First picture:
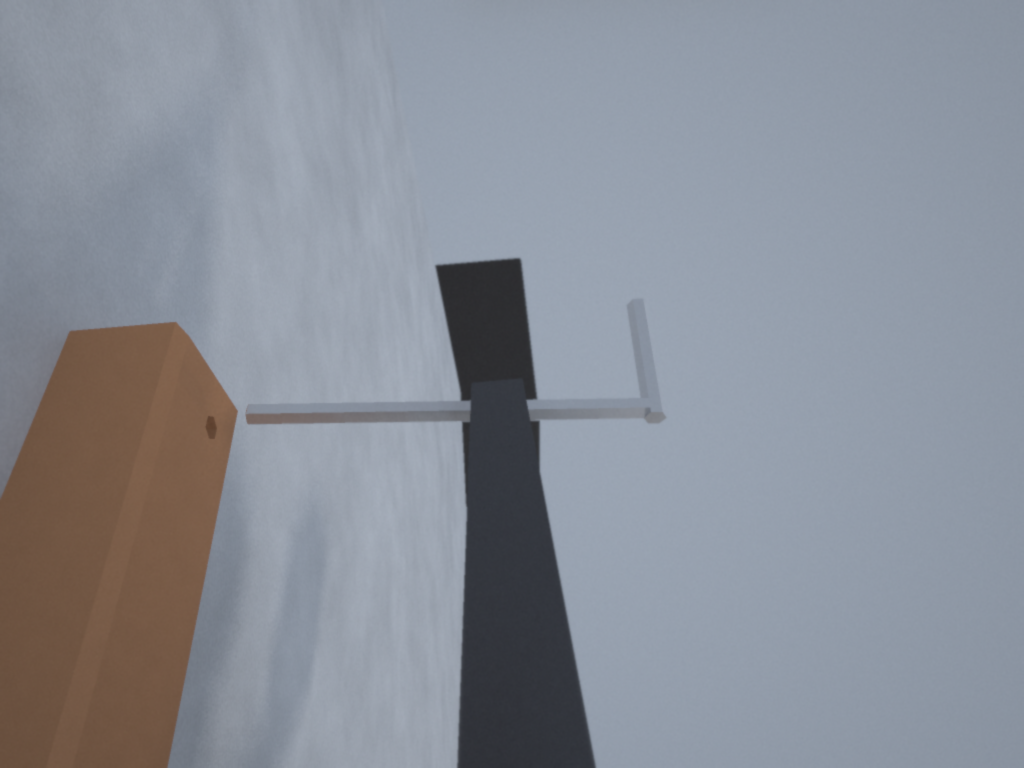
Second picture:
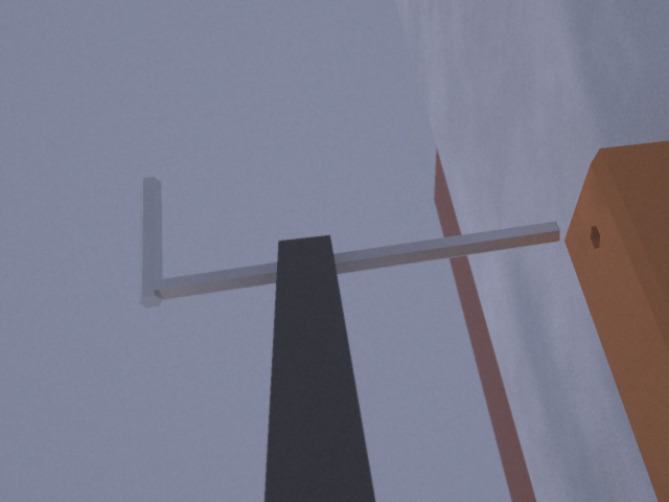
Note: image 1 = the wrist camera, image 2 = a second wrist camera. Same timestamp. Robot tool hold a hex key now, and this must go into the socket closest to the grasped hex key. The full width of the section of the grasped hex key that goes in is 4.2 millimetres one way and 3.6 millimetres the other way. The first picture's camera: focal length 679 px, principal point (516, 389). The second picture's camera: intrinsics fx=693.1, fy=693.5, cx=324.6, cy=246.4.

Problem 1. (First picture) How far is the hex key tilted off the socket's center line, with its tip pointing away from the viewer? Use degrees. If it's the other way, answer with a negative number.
+1
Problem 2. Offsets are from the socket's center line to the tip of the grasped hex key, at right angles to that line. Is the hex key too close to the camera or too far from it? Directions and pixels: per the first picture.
Too far
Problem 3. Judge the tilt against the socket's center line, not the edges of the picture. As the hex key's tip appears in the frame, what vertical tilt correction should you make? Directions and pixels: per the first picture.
Tip tilted down
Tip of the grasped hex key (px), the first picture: (249, 414)
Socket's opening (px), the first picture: (211, 427)
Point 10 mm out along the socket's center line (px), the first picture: (267, 422)
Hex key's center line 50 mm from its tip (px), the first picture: (526, 410)
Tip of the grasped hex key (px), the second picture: (556, 231)
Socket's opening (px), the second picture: (595, 237)
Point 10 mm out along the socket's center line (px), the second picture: (539, 243)
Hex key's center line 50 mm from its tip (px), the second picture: (281, 272)
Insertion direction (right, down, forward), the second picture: [0.99, -0.11, -0.01]
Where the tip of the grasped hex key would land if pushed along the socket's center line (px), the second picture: (591, 227)
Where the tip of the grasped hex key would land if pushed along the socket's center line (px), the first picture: (213, 417)
